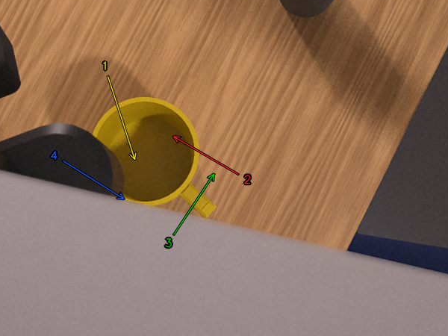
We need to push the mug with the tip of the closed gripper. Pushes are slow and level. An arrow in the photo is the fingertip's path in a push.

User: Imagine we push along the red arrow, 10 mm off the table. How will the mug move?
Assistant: It slides, and turns counterclockwise by about 40° (seen from above).
